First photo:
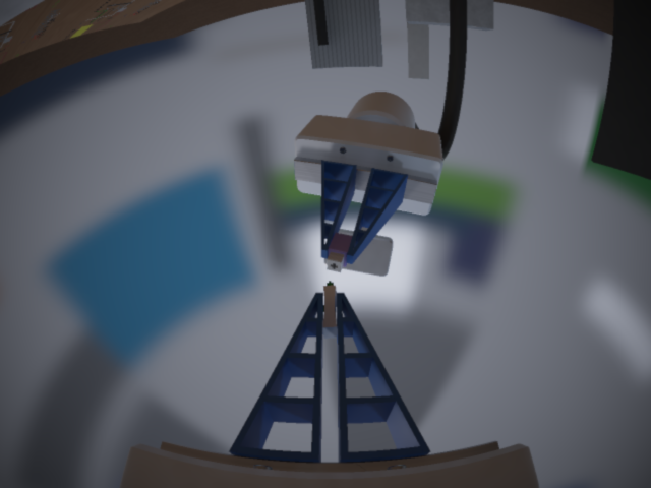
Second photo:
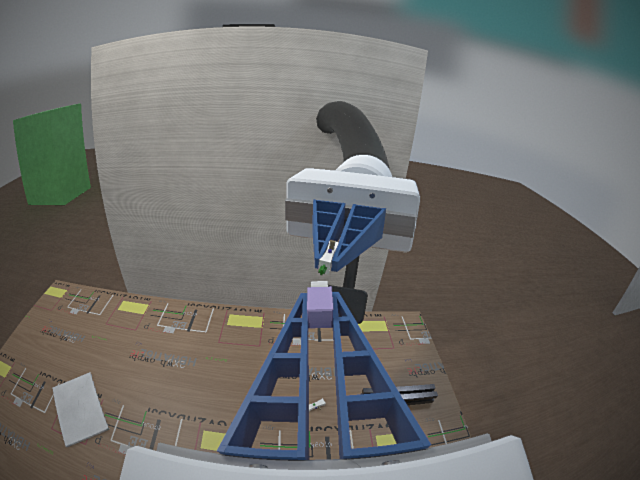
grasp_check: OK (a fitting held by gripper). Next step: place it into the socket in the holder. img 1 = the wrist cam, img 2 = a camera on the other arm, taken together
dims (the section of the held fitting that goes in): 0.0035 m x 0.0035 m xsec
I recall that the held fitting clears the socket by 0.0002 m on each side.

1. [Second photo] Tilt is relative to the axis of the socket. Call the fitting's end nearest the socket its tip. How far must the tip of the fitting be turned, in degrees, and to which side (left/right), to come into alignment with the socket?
15 degrees, right

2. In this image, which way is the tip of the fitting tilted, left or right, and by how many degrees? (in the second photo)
Left, 15 degrees

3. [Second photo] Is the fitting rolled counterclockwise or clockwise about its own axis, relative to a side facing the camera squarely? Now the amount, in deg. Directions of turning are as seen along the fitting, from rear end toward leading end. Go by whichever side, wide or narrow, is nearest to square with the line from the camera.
Unclear from this view: probably between 37° clockwise and 3° counterclockwise. A closer look or another angle would help.

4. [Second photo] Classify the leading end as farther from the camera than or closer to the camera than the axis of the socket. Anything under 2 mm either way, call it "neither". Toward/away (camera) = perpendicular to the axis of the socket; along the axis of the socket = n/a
neither

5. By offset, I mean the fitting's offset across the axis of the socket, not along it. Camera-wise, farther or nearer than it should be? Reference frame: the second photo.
Nearer

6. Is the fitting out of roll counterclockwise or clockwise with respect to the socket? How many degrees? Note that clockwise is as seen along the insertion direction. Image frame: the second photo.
Hard to tell from this view: probably between 6° clockwise and 34° counterclockwise. A closer look or another angle would help.

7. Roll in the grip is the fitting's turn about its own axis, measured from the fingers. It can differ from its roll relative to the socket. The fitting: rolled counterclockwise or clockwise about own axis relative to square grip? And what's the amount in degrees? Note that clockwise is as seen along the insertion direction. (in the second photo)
Hard to tell from this view: somewhere between 8° clockwise and 32° counterclockwise. I'd look again from closer, or from another side.

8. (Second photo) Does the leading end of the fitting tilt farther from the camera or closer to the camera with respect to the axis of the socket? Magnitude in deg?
closer, 1°
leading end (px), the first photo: (330, 283)
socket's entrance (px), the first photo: (333, 266)
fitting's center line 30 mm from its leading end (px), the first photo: (330, 330)
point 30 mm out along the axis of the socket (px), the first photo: (317, 307)
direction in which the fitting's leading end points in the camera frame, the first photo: [0.01, -0.59, 0.81]
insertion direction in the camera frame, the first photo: [0.27, -0.57, 0.77]
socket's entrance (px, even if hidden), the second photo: (319, 287)
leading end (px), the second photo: (321, 272)
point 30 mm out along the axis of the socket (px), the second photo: (318, 257)
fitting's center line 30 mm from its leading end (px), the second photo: (333, 247)
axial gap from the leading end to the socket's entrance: 12 mm
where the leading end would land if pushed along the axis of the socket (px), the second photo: (321, 285)
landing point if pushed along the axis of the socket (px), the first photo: (335, 268)

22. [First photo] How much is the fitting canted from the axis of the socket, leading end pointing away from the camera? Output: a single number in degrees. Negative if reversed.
5
